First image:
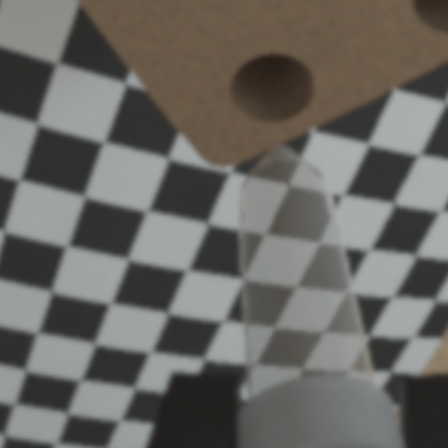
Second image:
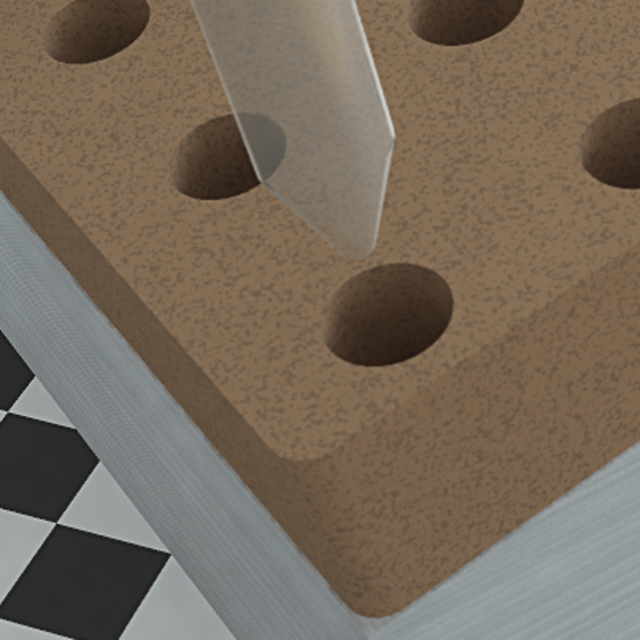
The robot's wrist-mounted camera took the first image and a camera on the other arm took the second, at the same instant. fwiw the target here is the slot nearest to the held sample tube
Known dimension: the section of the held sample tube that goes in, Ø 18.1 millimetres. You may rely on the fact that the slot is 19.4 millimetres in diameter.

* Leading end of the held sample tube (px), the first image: [279, 154]
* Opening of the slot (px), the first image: [272, 89]
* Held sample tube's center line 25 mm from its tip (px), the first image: [288, 225]
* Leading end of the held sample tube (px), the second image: [358, 248]
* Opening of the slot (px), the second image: [386, 313]
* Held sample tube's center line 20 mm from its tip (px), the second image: [316, 125]
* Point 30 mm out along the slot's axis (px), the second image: [330, 159]
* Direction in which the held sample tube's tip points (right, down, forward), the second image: [0.22, 0.67, 0.71]
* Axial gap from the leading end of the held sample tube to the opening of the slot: 18.1 mm
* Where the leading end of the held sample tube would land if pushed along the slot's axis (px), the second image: [391, 337]
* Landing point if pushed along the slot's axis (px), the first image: [274, 105]
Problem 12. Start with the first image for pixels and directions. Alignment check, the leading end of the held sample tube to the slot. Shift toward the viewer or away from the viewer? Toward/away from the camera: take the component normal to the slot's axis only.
Toward
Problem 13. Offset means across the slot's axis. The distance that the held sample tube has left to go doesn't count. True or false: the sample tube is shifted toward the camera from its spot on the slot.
False
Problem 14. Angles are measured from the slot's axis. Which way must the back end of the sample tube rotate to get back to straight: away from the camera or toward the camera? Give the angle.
Away from the camera, 7°
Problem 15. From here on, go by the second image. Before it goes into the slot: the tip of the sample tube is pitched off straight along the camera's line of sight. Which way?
Toward the lens
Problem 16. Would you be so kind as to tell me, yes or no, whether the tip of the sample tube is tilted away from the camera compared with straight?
No
